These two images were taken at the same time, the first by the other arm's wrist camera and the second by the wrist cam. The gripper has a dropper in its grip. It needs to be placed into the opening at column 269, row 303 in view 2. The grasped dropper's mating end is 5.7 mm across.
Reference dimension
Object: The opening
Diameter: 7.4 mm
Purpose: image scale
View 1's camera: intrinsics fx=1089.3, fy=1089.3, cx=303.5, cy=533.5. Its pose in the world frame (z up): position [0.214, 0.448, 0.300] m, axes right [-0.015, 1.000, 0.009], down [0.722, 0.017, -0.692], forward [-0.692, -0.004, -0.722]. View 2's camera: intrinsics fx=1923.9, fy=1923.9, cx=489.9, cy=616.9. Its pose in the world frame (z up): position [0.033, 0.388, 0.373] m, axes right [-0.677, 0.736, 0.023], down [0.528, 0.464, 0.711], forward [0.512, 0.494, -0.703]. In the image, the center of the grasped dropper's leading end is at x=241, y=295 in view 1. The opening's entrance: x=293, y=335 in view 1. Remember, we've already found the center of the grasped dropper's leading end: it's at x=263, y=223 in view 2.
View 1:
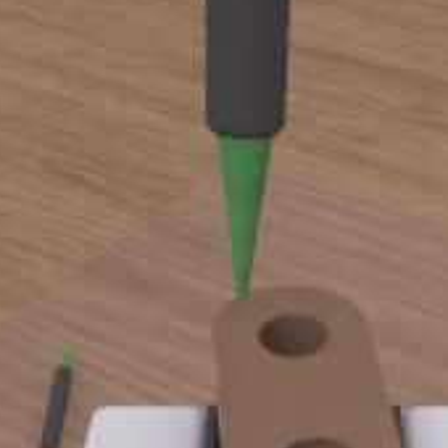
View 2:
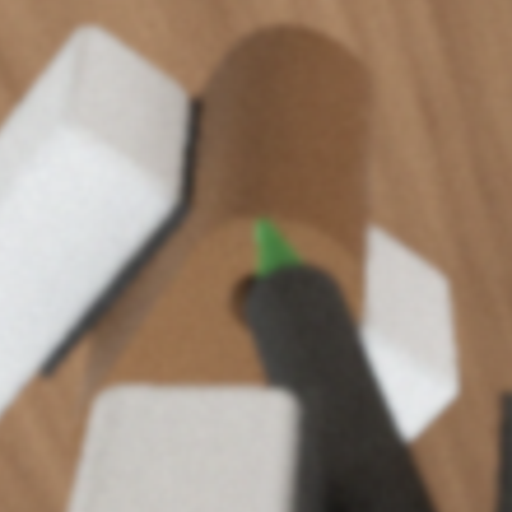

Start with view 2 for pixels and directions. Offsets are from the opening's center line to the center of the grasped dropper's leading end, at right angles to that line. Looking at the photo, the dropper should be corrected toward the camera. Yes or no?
No
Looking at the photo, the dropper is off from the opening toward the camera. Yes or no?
Yes
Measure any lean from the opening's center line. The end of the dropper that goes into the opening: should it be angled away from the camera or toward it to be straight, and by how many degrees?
Toward the camera, 13°
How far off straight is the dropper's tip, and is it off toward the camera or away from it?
13°, away from the camera
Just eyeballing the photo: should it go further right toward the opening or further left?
It should go further right.
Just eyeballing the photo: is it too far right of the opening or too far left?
It's too far left.
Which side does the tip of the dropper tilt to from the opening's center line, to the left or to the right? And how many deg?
left, 11°
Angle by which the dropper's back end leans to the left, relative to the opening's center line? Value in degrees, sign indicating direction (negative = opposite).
-11
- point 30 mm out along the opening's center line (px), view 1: x=295, y=44
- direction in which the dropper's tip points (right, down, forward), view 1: [-0.05, 0.87, 0.50]
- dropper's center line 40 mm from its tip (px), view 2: x=346, y=444
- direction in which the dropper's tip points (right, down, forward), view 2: [-0.24, -0.55, 0.80]
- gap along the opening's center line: 0.3 mm
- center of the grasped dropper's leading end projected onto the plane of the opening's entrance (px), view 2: x=263, y=221
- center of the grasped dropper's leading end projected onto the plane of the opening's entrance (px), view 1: x=242, y=297
